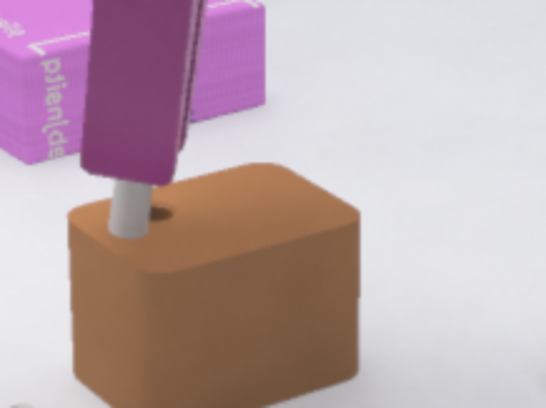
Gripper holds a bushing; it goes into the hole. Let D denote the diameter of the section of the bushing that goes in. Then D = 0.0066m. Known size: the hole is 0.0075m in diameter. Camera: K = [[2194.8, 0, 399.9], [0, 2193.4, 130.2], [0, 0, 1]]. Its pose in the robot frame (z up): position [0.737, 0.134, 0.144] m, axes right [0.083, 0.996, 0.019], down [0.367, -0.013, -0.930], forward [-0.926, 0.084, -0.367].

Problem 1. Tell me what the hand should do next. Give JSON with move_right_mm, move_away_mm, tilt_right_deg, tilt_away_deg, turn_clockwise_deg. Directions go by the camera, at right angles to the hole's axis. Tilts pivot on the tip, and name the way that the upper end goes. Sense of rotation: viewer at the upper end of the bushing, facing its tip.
{"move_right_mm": 4.2, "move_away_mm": 8.9, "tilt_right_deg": -8, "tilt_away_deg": 4, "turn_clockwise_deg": 0}

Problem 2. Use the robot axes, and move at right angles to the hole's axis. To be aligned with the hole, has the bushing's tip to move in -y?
no

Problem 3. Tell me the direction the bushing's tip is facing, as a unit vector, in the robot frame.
[-0.06, -0.14, -0.99]

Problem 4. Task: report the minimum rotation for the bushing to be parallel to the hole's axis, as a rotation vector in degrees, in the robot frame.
[8, -3, 0]

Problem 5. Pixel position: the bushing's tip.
[127, 229]

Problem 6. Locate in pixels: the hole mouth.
[152, 211]

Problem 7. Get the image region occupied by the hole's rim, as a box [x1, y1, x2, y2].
[130, 203, 173, 220]

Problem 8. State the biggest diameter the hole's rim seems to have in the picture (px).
42

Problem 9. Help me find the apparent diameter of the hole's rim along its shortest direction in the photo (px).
17

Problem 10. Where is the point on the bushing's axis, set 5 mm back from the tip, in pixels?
[131, 203]

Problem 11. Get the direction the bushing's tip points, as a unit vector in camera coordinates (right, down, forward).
[-0.16, 0.90, 0.40]

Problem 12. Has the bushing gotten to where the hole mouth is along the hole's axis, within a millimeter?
yes

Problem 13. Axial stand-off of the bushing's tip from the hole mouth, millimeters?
0.6 mm

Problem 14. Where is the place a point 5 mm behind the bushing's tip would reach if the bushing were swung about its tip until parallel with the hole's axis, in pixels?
[127, 202]

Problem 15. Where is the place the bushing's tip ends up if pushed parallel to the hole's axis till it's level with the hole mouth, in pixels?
[128, 233]
